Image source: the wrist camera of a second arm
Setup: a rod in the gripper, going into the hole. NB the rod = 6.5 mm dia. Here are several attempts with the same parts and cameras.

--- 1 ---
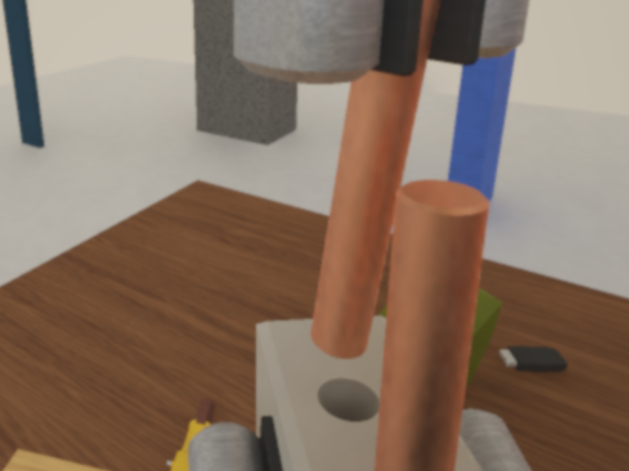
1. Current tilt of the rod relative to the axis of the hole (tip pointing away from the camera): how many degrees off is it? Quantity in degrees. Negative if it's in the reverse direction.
5
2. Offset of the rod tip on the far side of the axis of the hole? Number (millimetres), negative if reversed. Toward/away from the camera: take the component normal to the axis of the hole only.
-0.9
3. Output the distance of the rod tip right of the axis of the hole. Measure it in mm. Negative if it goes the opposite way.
-1.5

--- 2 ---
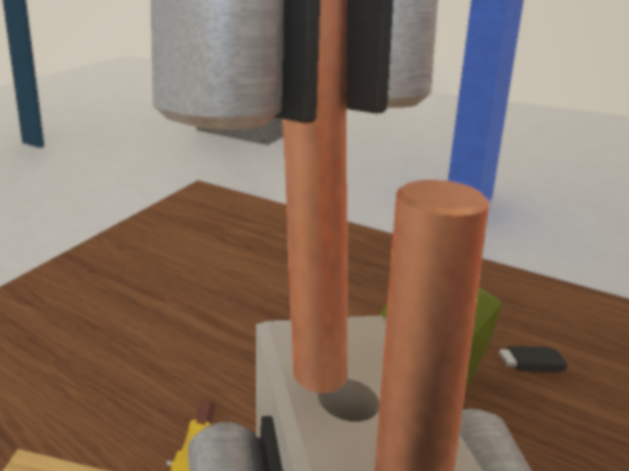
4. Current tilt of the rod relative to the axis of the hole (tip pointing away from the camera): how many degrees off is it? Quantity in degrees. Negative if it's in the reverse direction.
3
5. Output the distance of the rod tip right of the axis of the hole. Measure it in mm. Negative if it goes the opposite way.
-3.5

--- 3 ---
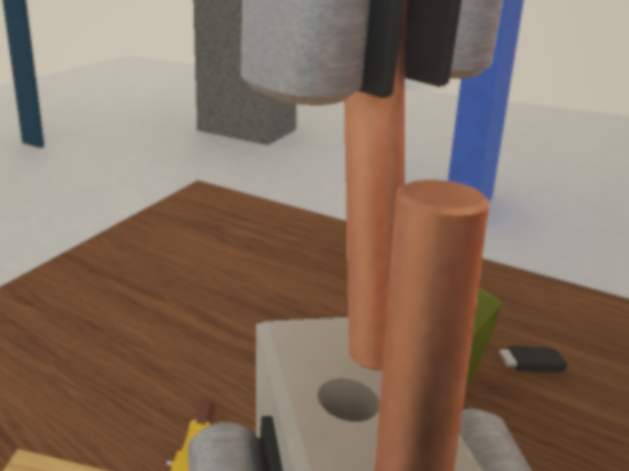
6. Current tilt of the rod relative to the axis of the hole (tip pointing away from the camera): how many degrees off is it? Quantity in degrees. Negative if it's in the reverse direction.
-5
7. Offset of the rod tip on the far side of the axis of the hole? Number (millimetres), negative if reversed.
1.7
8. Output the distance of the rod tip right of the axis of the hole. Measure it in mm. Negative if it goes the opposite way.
3.0

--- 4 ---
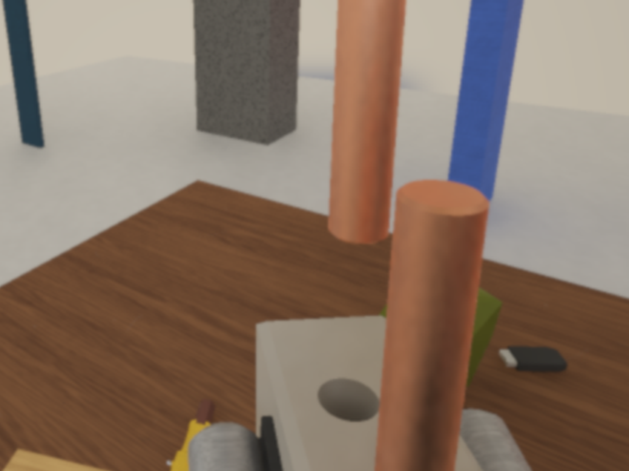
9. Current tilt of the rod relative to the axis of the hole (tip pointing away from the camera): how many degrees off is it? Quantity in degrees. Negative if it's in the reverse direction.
0
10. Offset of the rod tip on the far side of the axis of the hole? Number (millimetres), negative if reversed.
0.0
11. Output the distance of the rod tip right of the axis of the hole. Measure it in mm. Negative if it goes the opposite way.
0.0

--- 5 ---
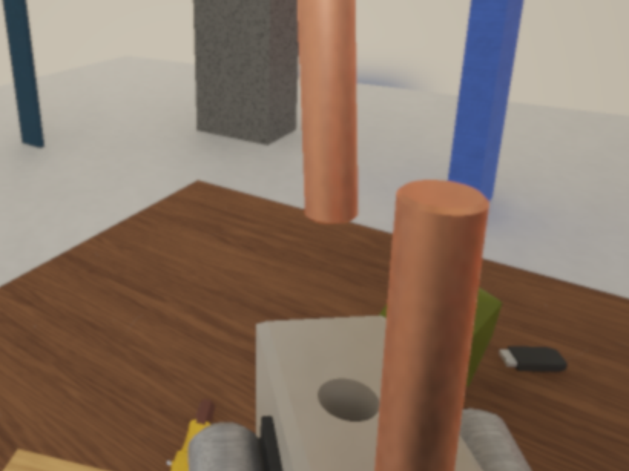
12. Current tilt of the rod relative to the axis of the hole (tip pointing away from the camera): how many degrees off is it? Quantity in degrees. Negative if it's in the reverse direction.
-3
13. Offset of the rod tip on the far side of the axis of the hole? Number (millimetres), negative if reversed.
6.7
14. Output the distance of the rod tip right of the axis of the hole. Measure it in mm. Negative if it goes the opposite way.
-3.1

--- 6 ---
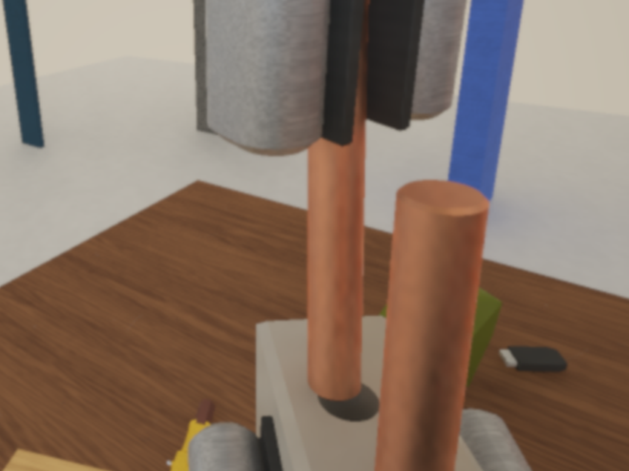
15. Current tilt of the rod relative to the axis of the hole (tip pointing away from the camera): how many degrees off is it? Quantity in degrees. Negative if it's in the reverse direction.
-4
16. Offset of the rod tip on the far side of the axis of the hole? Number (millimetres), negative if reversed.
1.4
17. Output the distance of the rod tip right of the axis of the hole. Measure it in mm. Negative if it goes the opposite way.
-1.8

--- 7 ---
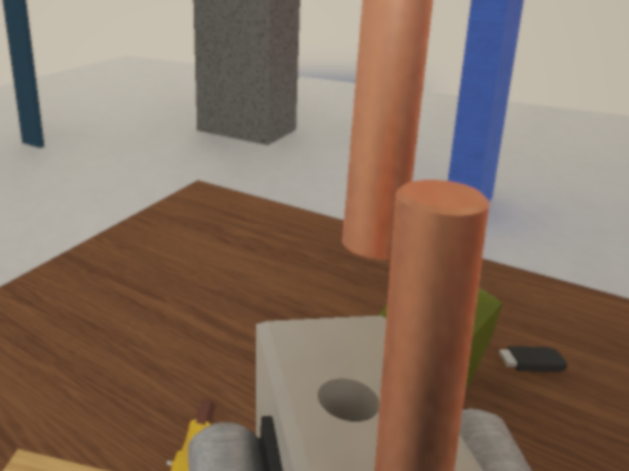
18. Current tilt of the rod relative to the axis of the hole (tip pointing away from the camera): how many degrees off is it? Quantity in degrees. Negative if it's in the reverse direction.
-2
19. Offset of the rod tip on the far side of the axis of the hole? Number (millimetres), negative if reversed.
-1.4
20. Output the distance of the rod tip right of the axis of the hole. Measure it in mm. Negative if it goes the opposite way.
1.6

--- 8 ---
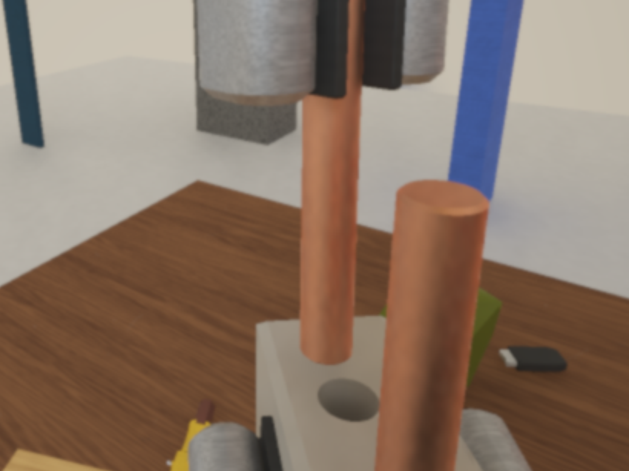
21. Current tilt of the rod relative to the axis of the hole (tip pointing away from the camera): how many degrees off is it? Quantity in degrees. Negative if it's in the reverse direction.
-3
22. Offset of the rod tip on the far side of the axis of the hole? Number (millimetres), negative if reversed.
2.9
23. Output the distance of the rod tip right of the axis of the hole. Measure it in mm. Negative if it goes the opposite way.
-3.0
